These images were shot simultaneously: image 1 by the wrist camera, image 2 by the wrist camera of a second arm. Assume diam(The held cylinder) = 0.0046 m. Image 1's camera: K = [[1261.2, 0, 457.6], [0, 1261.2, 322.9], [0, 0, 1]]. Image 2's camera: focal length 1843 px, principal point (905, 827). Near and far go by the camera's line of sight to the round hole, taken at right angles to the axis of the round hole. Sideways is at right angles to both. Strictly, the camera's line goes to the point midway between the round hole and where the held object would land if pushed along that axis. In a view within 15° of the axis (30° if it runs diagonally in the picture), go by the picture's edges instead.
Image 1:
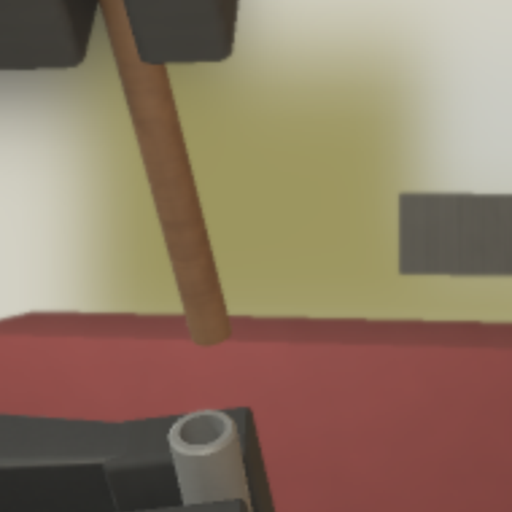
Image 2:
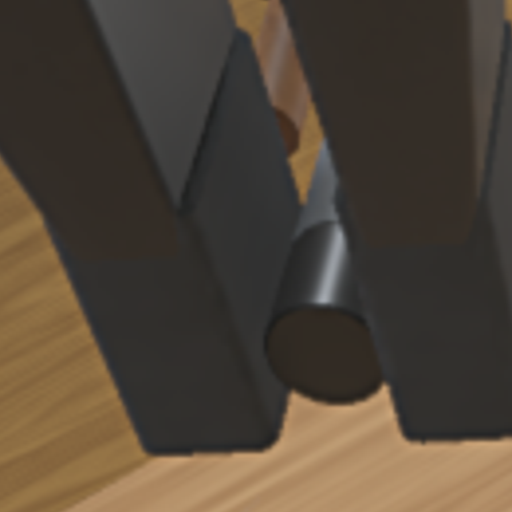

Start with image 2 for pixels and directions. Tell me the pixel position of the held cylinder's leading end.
(266, 133)
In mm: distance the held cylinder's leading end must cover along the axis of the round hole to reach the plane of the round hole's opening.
6 mm
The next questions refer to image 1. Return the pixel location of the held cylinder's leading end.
(211, 333)
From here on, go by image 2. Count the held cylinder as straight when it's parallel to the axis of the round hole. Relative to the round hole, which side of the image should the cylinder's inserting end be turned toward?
Left
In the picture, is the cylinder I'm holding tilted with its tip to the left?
No
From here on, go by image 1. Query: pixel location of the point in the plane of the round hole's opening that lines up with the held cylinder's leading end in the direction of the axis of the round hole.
(219, 376)
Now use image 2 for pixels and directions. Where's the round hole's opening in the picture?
(379, 154)
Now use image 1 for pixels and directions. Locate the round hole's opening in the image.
(202, 429)
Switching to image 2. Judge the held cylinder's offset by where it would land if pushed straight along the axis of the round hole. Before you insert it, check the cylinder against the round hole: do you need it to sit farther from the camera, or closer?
Closer
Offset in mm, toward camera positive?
-6 mm
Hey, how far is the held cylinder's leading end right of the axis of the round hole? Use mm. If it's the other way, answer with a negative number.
-7
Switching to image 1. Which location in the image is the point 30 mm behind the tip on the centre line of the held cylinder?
(148, 93)
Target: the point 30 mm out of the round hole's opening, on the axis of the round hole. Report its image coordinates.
(153, 195)
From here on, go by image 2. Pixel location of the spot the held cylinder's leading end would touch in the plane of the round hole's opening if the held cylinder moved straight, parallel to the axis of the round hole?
(251, 179)
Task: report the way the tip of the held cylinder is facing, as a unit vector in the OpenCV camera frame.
[0.06, 0.79, -0.61]
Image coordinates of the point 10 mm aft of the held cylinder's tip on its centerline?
(287, 59)
